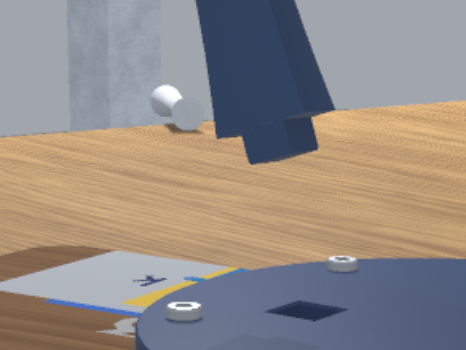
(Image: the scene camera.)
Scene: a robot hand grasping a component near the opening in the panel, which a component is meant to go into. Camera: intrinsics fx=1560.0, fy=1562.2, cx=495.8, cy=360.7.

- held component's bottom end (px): (284, 157)
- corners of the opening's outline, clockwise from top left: (267, 311), (299, 301), (345, 309), (314, 320)
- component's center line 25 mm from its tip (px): (246, 8)
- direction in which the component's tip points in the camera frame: [0.24, 0.97, 0.09]
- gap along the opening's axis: 26.9 mm
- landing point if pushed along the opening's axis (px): (283, 315)

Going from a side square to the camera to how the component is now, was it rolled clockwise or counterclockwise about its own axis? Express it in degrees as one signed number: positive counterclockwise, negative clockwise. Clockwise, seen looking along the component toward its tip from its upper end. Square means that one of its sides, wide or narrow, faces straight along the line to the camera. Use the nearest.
-33

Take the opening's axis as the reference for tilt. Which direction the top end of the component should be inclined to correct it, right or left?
It should be inclined to the right.

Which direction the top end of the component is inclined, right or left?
It is inclined to the left.

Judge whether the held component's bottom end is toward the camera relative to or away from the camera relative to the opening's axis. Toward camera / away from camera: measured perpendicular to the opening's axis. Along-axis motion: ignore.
toward

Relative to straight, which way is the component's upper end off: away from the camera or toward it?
Its upper end is off away from the camera.

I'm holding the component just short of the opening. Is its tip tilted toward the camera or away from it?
Toward the camera.
